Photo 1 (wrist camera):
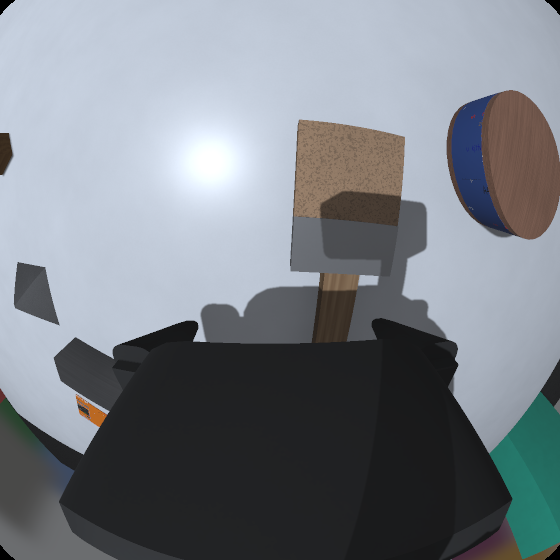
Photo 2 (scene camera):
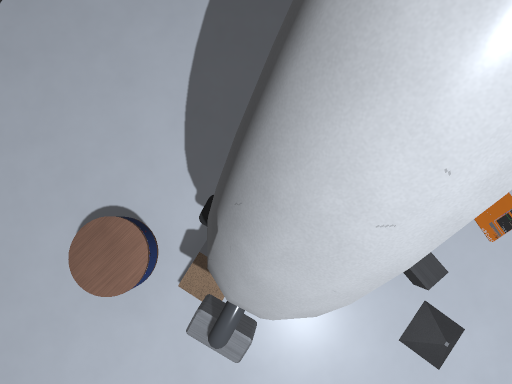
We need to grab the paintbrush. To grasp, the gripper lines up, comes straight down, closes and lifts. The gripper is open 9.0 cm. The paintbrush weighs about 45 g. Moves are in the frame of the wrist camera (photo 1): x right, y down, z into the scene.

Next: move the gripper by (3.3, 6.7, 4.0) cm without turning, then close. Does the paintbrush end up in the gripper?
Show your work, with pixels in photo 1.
Open fingertips: (266, 404) and (384, 397)
Their height above the table: 0.6 cm
Way in: clear.
Between the pads: nothing. They close 0.4 cm to the side of it.
Answer: No.
